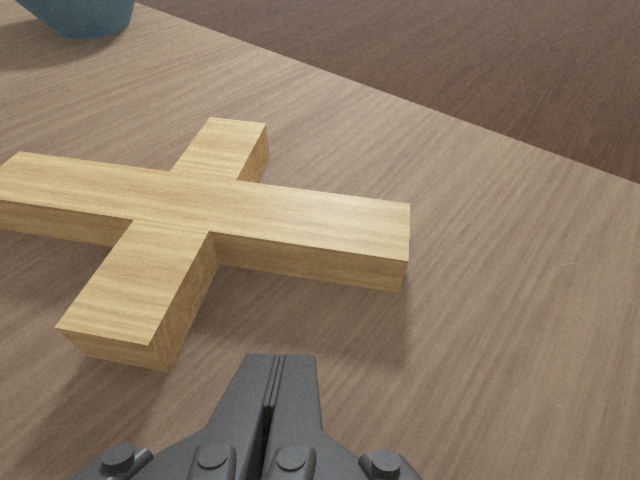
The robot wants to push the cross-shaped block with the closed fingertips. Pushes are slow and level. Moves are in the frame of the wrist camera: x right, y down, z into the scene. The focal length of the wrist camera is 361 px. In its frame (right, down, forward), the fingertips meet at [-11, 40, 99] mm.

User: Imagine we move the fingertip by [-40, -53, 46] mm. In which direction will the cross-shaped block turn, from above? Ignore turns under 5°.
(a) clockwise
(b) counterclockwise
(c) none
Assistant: c
